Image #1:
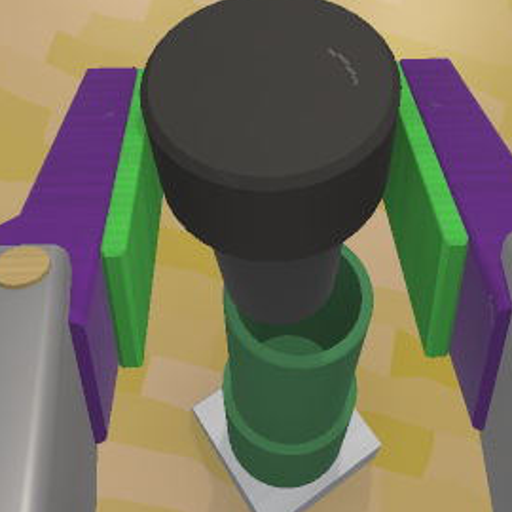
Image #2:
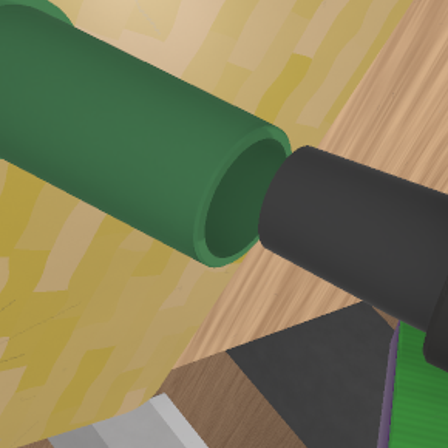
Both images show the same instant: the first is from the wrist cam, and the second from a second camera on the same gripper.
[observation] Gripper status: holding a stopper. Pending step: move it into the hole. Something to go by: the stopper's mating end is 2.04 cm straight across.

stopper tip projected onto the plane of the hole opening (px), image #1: [278, 289]
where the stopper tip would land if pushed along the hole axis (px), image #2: [255, 180]
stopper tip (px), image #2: [290, 198]
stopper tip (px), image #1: [279, 272]
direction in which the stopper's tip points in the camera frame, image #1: [0.05, 0.59, 0.80]
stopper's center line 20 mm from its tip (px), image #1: [275, 203]
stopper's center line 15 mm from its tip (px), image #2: [376, 236]

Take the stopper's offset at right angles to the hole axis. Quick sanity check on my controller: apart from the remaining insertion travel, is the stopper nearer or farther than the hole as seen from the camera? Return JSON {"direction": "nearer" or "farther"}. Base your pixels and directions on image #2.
{"direction": "nearer"}
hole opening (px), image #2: [248, 199]
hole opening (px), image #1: [298, 293]
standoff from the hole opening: 6.5 mm
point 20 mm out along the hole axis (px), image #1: [303, 234]

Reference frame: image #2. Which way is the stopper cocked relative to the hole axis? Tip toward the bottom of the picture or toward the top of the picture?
down

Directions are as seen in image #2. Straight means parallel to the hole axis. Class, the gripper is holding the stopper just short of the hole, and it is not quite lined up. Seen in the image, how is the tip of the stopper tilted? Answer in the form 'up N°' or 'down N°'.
down 2.8°

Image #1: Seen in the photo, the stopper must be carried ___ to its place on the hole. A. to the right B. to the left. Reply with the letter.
A

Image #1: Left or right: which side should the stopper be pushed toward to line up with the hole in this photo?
right
